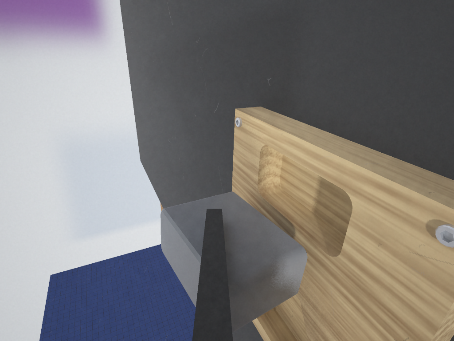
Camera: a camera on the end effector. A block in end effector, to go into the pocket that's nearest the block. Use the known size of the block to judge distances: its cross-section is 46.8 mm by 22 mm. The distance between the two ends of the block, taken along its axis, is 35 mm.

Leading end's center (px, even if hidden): (260, 236)
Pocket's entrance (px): (293, 193)
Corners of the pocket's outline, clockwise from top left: (261, 141), (356, 197), (337, 263), (256, 191)
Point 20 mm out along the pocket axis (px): (248, 205)
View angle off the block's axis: 54°
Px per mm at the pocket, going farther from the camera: 1.6
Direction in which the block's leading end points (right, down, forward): [0.83, -0.16, 0.53]
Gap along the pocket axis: 10.2 mm
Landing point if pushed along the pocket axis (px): (281, 230)
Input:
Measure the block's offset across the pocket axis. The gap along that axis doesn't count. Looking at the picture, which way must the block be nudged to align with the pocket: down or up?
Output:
Up
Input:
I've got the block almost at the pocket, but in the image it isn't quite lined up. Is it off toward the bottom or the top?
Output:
bottom
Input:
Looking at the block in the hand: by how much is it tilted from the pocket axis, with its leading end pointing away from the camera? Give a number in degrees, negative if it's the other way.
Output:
+8
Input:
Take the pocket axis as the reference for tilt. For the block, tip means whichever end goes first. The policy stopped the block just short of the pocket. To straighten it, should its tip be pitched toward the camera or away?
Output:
Its tip should be pitched toward the camera.
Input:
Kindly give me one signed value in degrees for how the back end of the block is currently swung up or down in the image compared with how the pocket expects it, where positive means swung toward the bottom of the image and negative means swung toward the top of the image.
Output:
+2°
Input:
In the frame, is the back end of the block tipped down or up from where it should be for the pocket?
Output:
down
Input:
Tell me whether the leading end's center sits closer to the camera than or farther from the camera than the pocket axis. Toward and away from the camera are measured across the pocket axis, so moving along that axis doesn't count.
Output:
Farther
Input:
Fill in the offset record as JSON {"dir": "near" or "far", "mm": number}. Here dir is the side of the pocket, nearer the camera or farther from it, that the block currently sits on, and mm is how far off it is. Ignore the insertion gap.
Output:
{"dir": "far", "mm": 16.8}
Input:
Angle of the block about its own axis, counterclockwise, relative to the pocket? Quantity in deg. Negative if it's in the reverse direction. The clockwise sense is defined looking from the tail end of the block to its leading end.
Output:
-1
